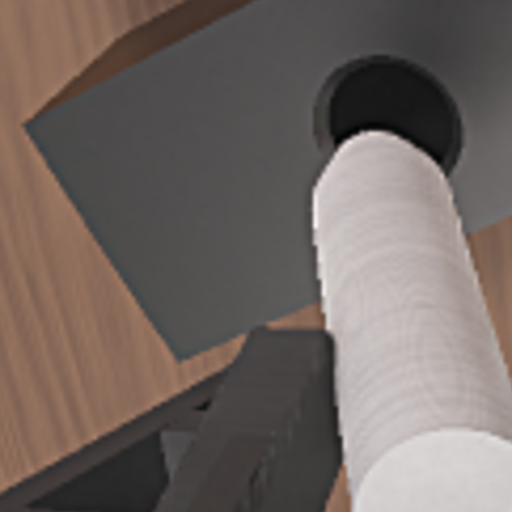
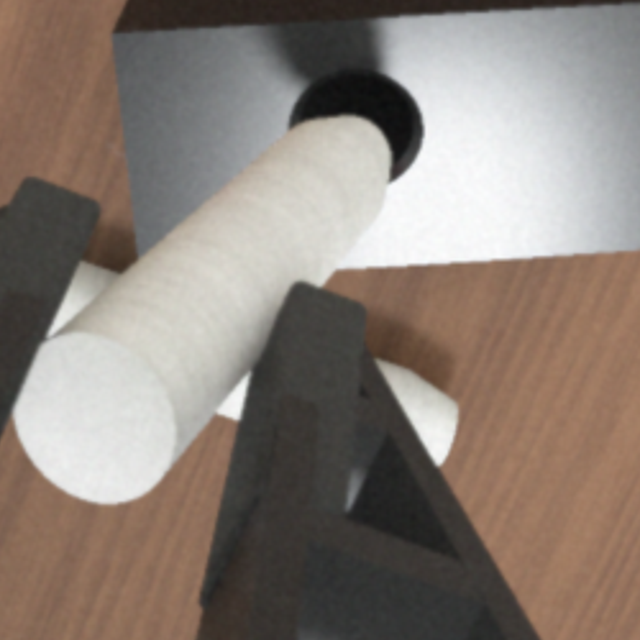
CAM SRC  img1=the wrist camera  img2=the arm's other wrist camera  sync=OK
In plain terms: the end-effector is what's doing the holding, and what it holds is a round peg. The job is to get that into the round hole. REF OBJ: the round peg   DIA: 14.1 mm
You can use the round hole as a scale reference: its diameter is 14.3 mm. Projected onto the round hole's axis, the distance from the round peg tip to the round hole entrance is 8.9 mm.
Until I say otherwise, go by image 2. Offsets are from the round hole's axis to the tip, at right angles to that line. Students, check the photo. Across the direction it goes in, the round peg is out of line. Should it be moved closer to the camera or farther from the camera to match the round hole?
Farther
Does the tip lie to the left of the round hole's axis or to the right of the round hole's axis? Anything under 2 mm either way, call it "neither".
neither
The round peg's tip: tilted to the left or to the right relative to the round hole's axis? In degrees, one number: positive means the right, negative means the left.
+18
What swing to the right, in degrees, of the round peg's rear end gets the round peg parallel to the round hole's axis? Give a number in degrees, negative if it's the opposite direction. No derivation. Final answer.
+18
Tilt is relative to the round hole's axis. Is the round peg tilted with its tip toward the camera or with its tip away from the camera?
It's tilted 7° with its tip away from the camera.
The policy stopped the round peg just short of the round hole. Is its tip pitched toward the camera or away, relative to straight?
Its tip is pitched away from the camera.
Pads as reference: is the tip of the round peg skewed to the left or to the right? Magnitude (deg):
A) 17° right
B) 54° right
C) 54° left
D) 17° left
A
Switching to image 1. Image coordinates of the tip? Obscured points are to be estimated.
x=375, y=173
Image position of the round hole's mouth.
x=387, y=128
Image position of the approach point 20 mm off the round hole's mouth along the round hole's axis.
x=338, y=207
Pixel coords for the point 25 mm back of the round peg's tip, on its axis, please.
x=398, y=282
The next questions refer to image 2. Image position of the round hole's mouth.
x=356, y=131
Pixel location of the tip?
x=352, y=154
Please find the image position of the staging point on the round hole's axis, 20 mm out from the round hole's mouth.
x=351, y=214
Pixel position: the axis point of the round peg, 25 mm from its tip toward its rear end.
x=271, y=236
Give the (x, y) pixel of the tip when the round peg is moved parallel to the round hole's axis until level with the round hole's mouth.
x=354, y=120
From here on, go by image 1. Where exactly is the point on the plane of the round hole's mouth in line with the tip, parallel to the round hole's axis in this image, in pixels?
x=395, y=139
